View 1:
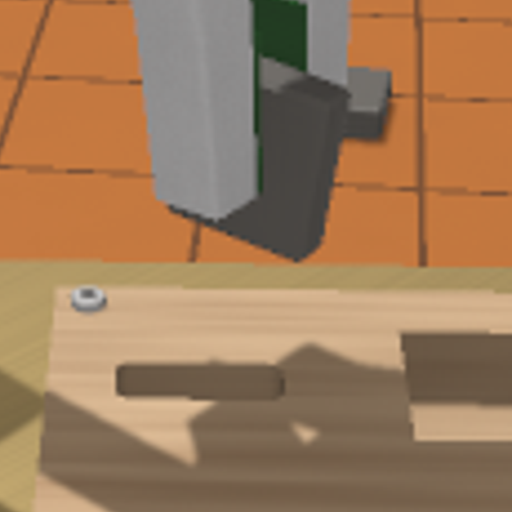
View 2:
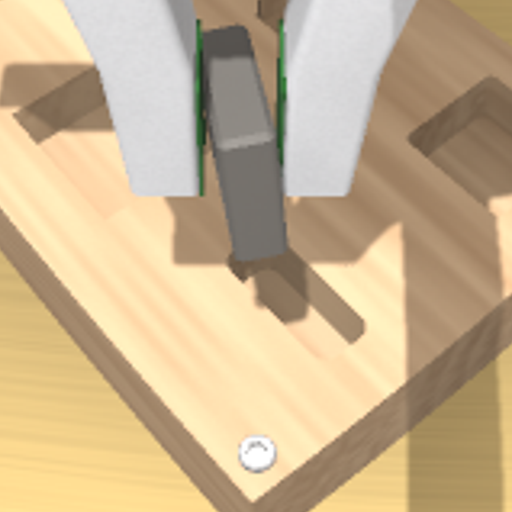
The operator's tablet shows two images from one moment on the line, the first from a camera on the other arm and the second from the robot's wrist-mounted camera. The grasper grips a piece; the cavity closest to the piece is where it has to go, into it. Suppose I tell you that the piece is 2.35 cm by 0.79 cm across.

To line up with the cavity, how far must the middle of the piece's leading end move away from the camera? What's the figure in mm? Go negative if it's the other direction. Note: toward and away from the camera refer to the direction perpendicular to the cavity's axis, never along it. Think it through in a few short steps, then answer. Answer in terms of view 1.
View 1: leading end at (242, 229), cavity at (199, 381)
View 2: leading end at (249, 201), cavity at (295, 293)
Let g be the gap along the axis, d the offset away from view 1's camera, and s the offset to the right in view 1
s ≈ 6.0 mm
In view 1 it looks 22.3 mm out along the axis: 0.85 g + 0.53 d - 0.01 s = 22.3
In view 2 it looks 13.7 mm out along the axis: 0.51 g - 0.55 d + 0.66 s = 13.7
Solving: g = 23.7 mm, d = 4.2 mm
Answer: -4.2
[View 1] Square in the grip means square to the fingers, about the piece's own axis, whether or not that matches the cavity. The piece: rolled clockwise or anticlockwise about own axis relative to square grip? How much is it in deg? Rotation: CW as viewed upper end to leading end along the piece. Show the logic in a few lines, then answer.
Across its leading end, its midline runs from (179, 204) to (307, 255)
Square in the fingers, that would run from (186, 200) to (300, 259)
So it's rolled about 10° anticlockwise
Answer: 10° anticlockwise
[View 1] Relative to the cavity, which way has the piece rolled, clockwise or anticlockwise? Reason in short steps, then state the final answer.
Across its leading end, its midline runs from (179, 204) to (307, 255)
Matched to the cavity, that would run from (170, 220) to (314, 238)
So it's rolled about 29° clockwise
Answer: Clockwise
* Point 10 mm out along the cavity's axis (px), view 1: (200, 324)
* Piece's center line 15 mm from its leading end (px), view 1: (258, 135)
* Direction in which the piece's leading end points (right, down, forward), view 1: [-0.14, 0.72, 0.68]
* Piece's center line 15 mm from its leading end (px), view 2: (239, 131)
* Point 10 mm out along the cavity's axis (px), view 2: (296, 261)
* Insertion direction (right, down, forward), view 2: [0.08, 0.69, 0.72]
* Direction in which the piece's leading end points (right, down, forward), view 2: [0.14, 0.76, 0.64]
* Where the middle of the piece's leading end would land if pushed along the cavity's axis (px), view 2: (252, 283)
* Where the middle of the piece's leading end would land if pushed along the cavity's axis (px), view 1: (238, 367)
